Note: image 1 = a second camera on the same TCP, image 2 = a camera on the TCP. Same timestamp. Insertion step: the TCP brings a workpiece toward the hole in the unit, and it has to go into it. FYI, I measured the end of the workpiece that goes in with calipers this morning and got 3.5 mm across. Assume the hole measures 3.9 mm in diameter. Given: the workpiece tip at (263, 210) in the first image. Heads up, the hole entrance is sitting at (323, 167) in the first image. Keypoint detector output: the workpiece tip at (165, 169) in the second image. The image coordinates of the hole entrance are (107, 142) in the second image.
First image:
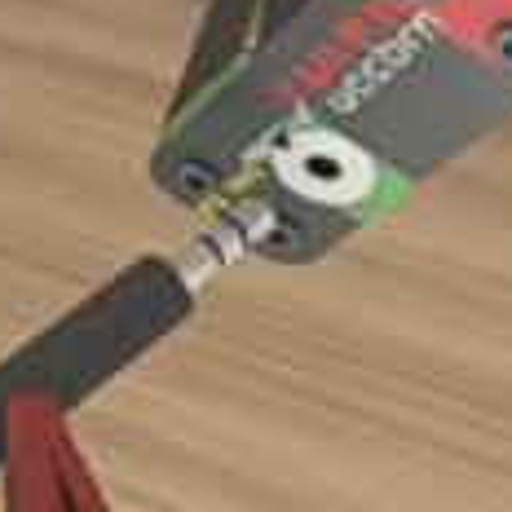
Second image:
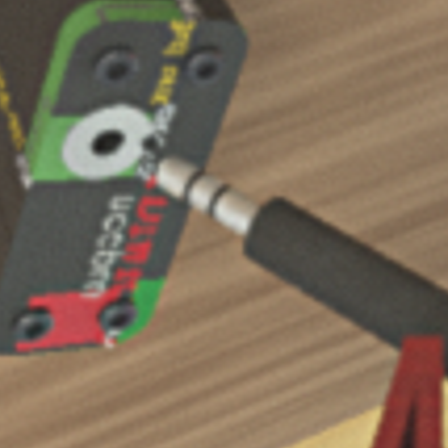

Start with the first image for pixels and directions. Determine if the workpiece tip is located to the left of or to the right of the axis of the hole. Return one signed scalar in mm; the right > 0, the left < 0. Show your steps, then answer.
Tip at (263, 210), hole at (323, 167)
Gap along the axis ≈ 7.3 mm
Pushed straight in, it lands at (278, 159)
Its miss has a component of 45.2 px to the left
Scale that way ≈ 10.57 px/mm
Offset = 45.2 / 10.57 = 4.3 mm
Final answer: -4.3

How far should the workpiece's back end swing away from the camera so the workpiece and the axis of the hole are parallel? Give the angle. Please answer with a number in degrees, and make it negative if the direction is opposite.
-2

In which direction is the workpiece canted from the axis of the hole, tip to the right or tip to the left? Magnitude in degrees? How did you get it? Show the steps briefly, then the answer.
Tip at (263, 210)
30 mm back along its center line: (43, 380)
If it were straight, that would be at (187, 467)
The difference has a component of 165.6 px to the left
At about 12.12 px/mm, that's 165.6 / 12.12 = 13.7 mm
Its back end leans asin(13.7 / 30) = 27° that way, so its tip points to the right
Final answer: right, 27°

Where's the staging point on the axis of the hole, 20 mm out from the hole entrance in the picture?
(283, 320)

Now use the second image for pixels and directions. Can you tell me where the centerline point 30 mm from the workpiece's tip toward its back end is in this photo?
(394, 303)

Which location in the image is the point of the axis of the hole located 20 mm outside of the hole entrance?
(165, 278)

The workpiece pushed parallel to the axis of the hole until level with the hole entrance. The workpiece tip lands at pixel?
(145, 123)
